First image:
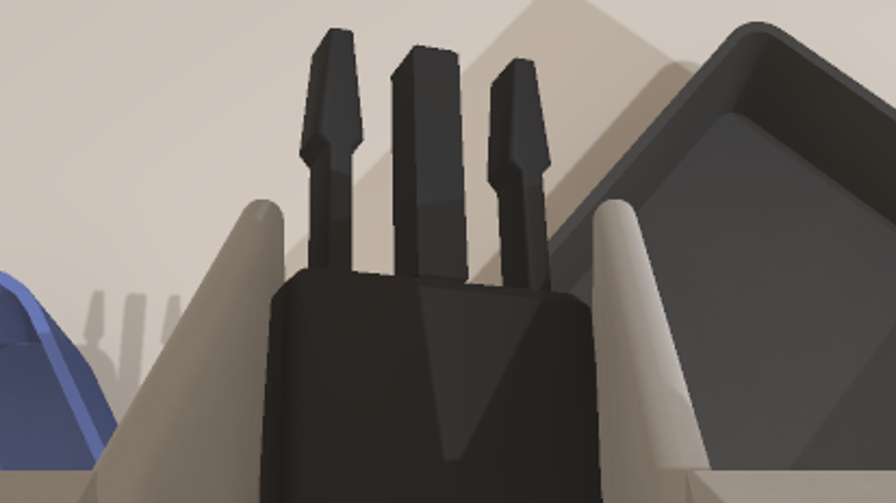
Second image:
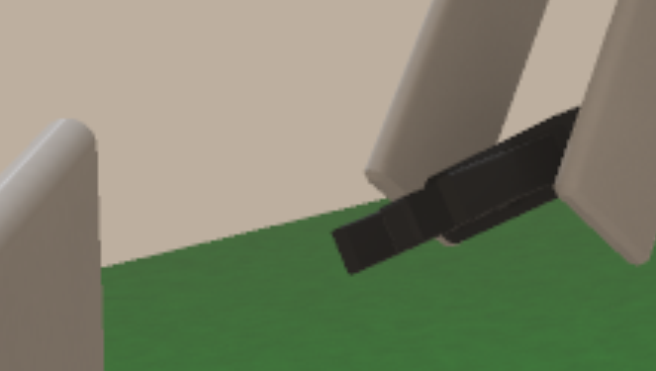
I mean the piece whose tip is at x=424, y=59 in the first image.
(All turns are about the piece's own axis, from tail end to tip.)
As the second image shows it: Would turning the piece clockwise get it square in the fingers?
yes
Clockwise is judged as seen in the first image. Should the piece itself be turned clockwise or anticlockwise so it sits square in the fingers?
anticlockwise
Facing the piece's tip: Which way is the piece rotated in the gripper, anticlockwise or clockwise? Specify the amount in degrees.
anticlockwise, 24 degrees
